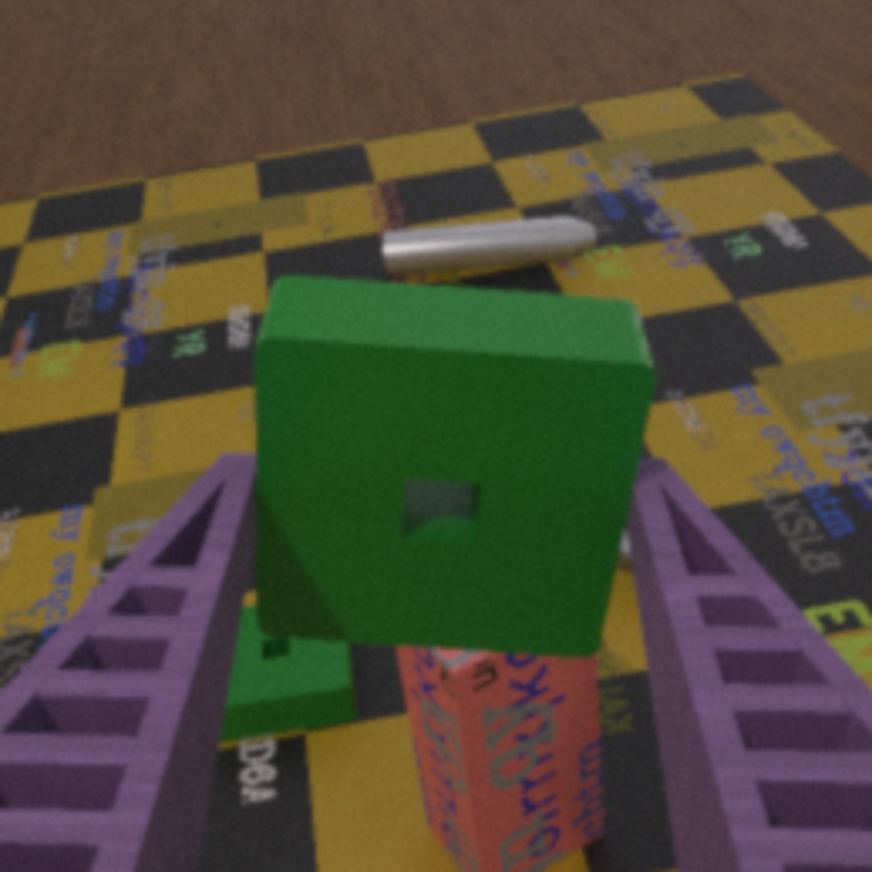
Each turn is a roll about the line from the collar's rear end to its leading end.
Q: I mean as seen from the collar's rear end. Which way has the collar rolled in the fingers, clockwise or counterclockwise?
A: clockwise
